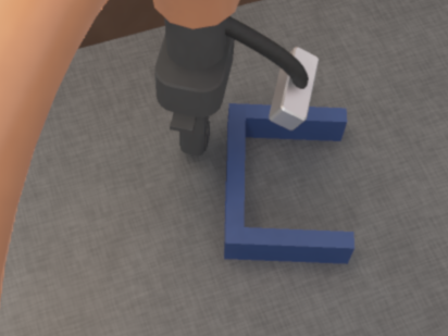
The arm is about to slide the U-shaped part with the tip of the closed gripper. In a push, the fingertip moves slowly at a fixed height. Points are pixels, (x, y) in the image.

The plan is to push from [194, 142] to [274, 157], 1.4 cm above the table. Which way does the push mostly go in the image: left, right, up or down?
right

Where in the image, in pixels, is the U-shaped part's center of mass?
[269, 180]

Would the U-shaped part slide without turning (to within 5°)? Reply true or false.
false
